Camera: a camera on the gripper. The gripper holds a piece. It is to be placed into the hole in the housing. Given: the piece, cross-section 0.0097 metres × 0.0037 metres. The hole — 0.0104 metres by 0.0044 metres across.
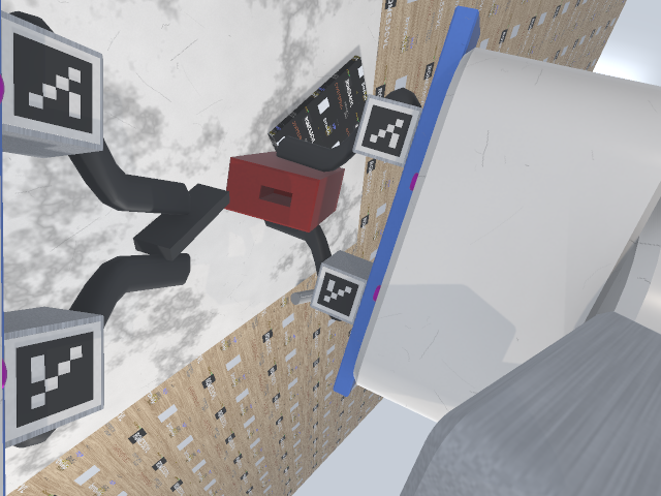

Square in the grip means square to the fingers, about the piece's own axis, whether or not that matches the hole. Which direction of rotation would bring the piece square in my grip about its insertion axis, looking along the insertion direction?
Counterclockwise
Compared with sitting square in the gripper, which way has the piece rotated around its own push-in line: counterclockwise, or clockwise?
It has rotated clockwise, by 17.2 degrees.
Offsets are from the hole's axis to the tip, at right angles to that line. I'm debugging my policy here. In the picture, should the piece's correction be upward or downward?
Downward
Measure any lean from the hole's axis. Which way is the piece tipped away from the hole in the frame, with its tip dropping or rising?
rising
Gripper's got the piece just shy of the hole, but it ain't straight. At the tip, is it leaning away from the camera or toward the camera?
Toward
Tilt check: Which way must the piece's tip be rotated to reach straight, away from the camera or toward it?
The tip must be rotated 11.1° away from the camera.
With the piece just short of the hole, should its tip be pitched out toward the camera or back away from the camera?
Back away from the camera
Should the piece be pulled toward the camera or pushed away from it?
pulled
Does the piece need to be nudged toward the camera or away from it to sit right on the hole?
Toward it
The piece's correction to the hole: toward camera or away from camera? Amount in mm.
Toward camera, 11.6 mm.
